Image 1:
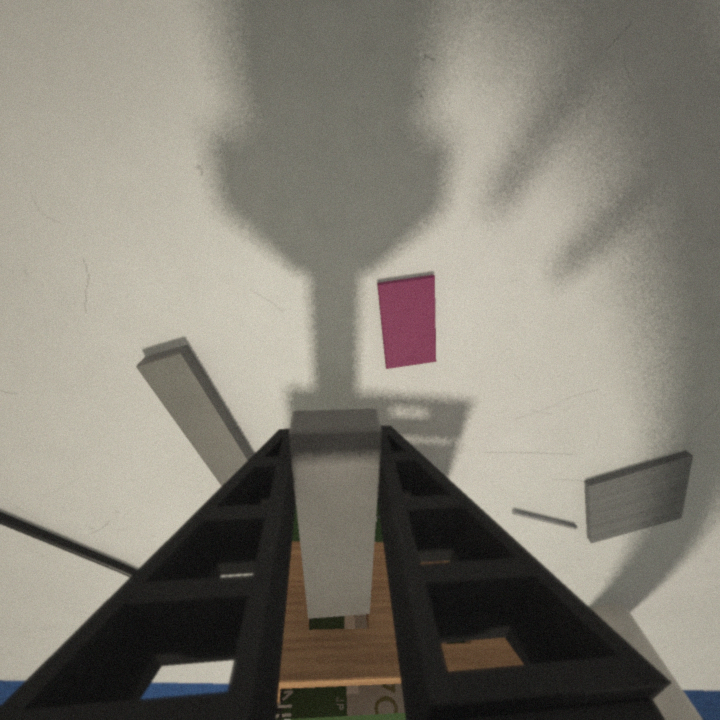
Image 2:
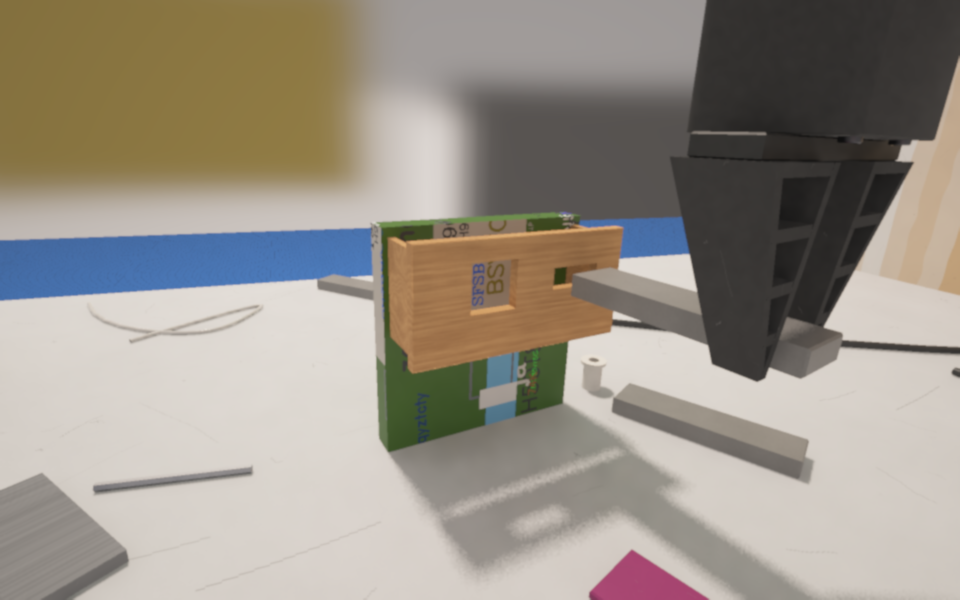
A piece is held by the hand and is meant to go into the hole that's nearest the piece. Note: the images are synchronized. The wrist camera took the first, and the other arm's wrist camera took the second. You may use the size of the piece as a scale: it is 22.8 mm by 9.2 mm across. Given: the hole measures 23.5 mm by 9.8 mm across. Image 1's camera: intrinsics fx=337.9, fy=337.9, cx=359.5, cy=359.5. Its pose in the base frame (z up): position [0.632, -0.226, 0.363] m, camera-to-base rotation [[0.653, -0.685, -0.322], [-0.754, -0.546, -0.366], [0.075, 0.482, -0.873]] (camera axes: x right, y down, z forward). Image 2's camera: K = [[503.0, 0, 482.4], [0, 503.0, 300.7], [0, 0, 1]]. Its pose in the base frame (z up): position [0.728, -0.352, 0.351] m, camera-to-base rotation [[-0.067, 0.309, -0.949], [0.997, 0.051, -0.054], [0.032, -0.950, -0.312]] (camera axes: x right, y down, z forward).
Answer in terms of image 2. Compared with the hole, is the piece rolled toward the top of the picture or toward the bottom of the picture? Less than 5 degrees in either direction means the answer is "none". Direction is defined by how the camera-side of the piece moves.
none
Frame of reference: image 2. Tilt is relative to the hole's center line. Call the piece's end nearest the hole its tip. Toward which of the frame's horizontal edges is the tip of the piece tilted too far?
Toward the bottom edge
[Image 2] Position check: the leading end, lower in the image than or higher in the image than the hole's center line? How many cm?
0.04 cm higher
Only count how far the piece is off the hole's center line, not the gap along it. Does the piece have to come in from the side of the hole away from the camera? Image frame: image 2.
Yes
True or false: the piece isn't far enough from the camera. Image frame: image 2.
False
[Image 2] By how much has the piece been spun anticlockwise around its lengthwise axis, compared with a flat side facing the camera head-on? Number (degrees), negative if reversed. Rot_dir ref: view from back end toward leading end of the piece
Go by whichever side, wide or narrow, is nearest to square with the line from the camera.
+20
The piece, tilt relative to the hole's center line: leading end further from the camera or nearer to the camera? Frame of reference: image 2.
nearer
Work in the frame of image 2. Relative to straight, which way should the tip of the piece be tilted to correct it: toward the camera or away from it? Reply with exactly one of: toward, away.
away
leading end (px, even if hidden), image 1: [338, 603]
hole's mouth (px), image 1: [339, 614]
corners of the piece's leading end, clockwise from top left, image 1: [311, 594], [365, 590], [367, 612], [310, 617]
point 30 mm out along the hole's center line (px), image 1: [348, 570]
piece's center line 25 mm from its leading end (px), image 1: [338, 565]
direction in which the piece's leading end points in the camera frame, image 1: [-0.02, 0.88, 0.48]
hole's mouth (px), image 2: [575, 276]
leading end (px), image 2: [589, 280]
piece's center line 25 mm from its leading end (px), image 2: [638, 296]
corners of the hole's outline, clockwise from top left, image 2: [554, 268], [597, 263], [594, 284], [552, 290]
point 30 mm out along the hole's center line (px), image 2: [625, 295]
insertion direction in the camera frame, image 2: [-0.49, -0.29, 0.82]
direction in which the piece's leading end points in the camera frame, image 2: [-0.59, -0.27, 0.76]
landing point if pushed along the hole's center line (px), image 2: [577, 276]
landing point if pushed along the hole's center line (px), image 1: [336, 614]
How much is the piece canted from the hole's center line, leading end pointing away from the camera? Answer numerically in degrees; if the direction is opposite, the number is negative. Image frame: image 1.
+2
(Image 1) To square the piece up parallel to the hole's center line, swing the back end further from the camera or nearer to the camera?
further
